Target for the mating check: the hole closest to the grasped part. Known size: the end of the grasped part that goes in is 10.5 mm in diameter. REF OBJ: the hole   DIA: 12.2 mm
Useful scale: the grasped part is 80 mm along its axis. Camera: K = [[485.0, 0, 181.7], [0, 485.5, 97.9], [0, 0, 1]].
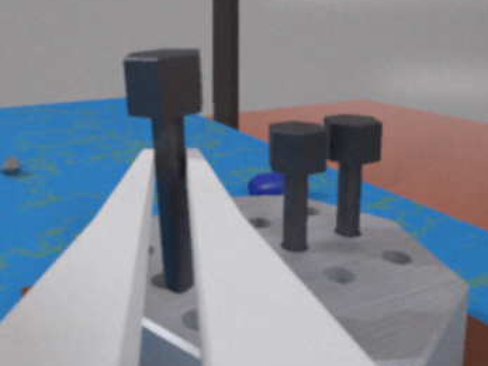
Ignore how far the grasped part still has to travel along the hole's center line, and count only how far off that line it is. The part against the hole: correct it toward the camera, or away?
toward the camera
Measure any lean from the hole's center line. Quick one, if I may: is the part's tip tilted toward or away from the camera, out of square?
Away
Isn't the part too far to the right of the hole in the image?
No
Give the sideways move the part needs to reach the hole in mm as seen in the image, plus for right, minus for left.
+6 mm
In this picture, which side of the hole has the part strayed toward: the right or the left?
It has strayed toward the left.
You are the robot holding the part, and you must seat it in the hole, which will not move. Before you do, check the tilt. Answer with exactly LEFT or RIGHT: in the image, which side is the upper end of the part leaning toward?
LEFT
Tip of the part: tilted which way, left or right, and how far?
2.6° to the right
